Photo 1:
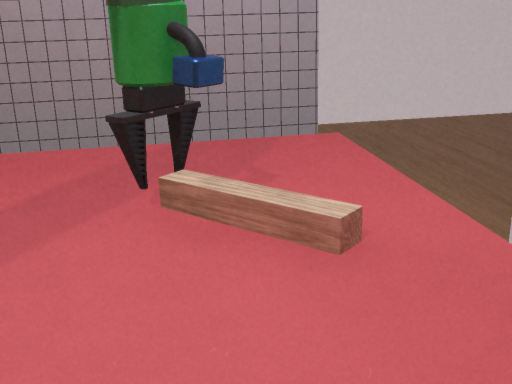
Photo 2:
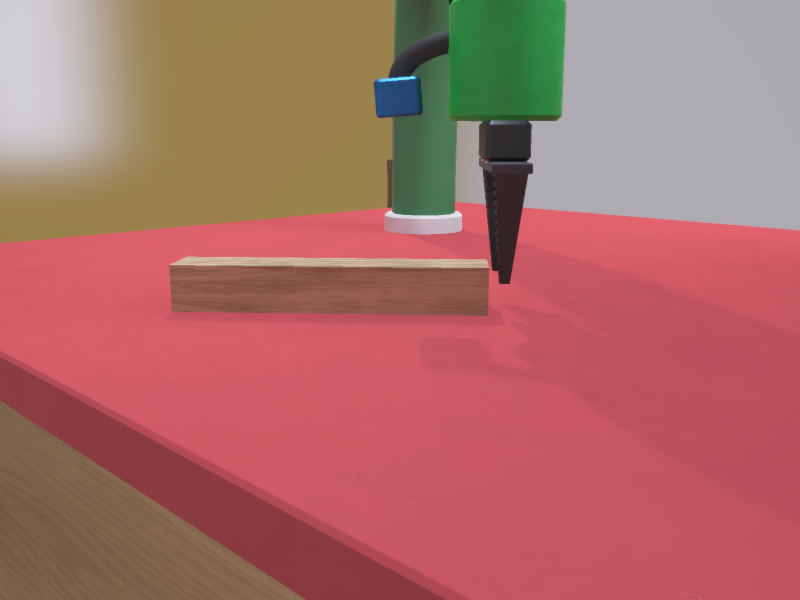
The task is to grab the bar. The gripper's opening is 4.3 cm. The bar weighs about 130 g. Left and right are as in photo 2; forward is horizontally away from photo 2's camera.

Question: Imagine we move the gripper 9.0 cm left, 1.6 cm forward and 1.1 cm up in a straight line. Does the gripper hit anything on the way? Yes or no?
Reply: Yes
